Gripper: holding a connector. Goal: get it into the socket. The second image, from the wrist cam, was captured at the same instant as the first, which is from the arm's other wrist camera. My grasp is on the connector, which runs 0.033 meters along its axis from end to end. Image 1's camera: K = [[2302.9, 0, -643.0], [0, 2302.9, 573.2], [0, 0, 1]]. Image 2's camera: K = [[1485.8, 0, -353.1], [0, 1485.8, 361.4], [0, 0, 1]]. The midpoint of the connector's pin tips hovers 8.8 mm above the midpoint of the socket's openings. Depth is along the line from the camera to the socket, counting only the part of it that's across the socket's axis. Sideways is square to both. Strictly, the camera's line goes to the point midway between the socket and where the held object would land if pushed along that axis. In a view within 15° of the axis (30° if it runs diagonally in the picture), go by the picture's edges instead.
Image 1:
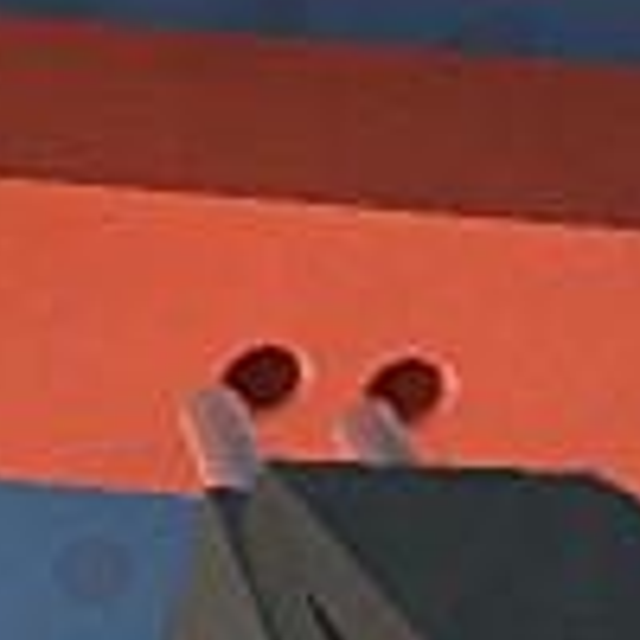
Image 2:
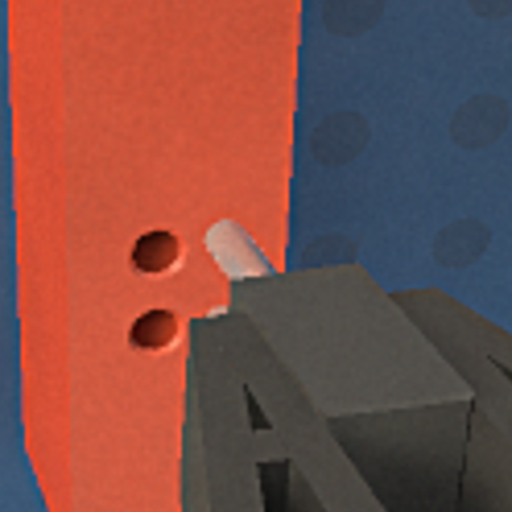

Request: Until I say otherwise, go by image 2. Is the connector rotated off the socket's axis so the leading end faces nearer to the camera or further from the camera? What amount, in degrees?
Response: 0 degrees
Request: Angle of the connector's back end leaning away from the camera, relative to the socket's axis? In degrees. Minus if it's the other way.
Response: 0
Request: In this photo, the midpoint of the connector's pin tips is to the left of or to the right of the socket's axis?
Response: Right
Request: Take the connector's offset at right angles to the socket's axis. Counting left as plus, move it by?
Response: 5 mm
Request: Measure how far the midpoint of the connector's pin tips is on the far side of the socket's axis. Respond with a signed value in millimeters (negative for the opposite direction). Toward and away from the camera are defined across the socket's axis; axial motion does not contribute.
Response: -4
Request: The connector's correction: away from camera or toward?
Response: Away from the camera.
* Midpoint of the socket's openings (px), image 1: (336, 388)
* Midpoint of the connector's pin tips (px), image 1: (288, 417)
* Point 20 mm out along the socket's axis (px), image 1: (439, 594)
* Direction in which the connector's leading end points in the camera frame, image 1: [0.09, -0.57, 0.81]
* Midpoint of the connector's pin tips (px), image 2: (222, 280)
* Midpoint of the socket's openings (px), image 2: (157, 294)
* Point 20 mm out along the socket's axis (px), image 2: (228, 413)
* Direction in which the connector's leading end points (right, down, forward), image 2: [0.01, -0.51, 0.86]
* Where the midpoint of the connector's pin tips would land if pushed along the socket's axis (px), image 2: (190, 234)
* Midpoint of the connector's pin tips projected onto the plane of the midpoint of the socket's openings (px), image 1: (251, 336)
